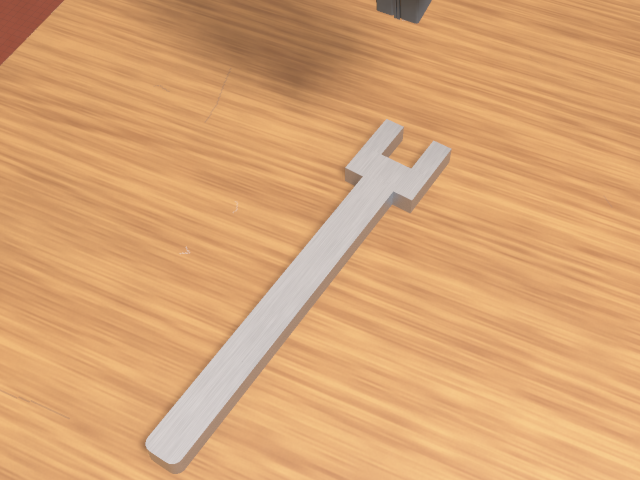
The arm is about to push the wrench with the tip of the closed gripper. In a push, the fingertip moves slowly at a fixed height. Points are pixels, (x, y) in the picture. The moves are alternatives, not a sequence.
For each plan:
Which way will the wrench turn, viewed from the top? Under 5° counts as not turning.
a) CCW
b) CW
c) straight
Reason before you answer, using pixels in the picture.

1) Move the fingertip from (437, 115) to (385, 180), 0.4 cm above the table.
Center of mass: (316, 266)
The line of the push goes through the center of mass.
That leaves almost no lever to turn it.
Answer: c

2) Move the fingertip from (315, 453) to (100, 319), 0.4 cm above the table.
Center of mass: (316, 266)
Looking along the push, its line passes 6.3 cm left of the center of mass.
Pushing on the left turns it clockwise.
Answer: b

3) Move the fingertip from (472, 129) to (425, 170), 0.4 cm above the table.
Center of mass: (316, 266)
The line of the push goes through the center of mass.
That leaves almost no lever to turn it.
Answer: c
